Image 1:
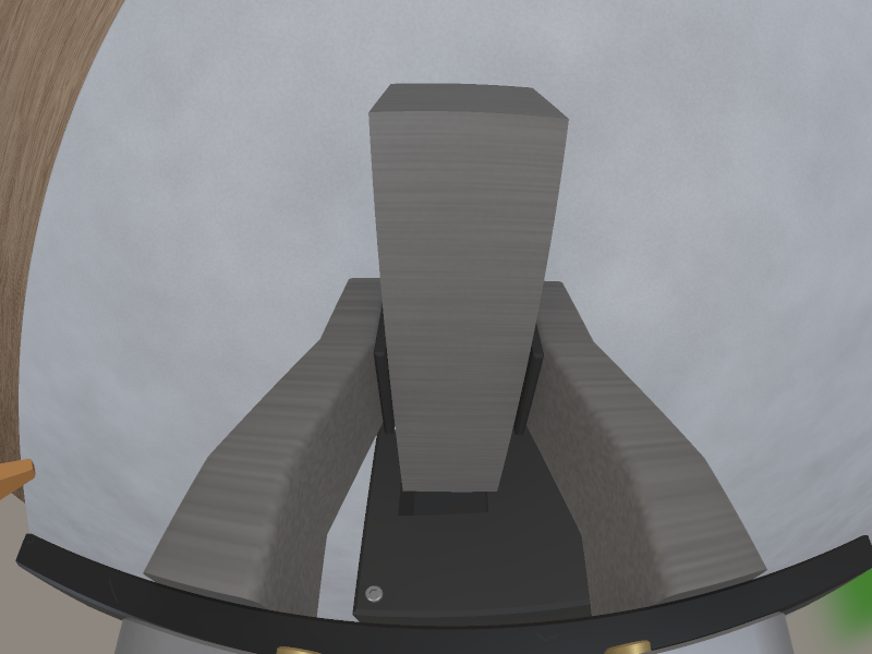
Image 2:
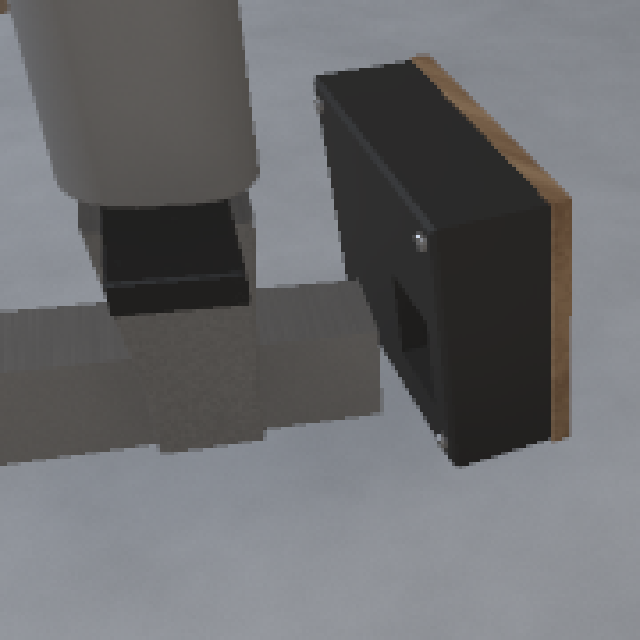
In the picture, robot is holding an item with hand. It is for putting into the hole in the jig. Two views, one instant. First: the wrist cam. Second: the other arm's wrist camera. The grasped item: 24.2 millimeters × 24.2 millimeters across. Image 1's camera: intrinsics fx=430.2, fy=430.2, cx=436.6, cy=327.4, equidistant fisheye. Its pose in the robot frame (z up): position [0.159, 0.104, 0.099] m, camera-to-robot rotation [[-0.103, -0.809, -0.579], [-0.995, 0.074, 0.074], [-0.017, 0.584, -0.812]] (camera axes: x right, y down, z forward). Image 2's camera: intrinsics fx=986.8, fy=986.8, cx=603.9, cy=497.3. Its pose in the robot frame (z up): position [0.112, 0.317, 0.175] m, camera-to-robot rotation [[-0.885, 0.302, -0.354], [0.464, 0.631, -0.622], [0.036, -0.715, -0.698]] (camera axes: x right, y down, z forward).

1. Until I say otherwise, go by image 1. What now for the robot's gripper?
Swing the item's tail end 6 degrees left and 6 degrees away from the camera, pivoting on its tip. Shift the item 0.0029 m left and 0.0007 m towards the camera. Then slide it straight in.
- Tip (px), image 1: [449, 452]
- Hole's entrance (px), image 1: [443, 478]
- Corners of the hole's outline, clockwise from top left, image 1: [404, 447], [483, 442], [488, 512], [398, 515]
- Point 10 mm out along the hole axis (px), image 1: [439, 457]
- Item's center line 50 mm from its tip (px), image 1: [457, 307]
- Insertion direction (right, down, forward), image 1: [0.10, 0.81, 0.58]
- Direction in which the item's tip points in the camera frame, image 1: [-0.01, 0.76, 0.65]
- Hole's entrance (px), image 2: [413, 338]
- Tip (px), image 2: [370, 346]
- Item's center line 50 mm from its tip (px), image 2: [155, 370]
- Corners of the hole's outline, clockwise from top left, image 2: [392, 272], [426, 323], [435, 404], [402, 352]
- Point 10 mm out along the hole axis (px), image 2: [375, 348]
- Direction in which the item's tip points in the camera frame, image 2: [0.92, -0.17, 0.34]
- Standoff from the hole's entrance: 0.0105 m
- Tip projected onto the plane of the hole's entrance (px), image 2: [410, 336]
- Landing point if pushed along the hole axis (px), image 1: [452, 474]
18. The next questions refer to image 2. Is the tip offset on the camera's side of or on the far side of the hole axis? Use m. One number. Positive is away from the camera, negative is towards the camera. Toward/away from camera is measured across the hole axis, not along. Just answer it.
+0.0029
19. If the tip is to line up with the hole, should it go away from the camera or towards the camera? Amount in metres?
Towards, 0.0029 m
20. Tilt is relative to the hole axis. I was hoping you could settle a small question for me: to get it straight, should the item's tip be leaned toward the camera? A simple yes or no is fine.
No
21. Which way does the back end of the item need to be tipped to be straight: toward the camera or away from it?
The back end needs to be tipped toward the camera.
